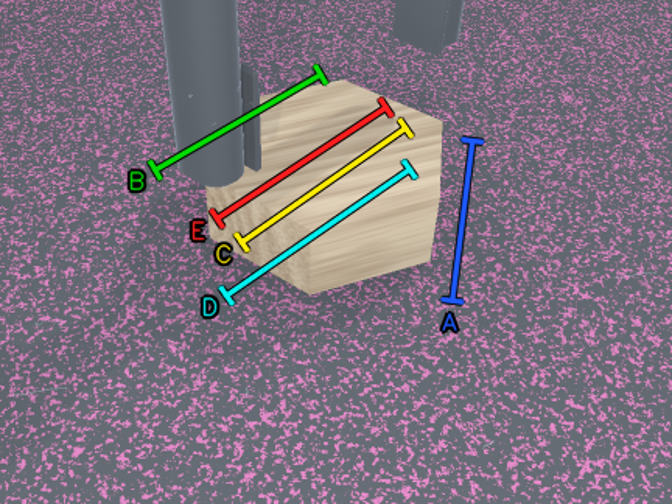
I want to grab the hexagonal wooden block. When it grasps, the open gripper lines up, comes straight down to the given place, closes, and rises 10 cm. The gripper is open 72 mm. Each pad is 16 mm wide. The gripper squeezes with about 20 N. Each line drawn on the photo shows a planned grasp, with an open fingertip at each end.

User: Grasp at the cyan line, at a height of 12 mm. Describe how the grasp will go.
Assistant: A finger hits the hexagonal wooden block on the way in.
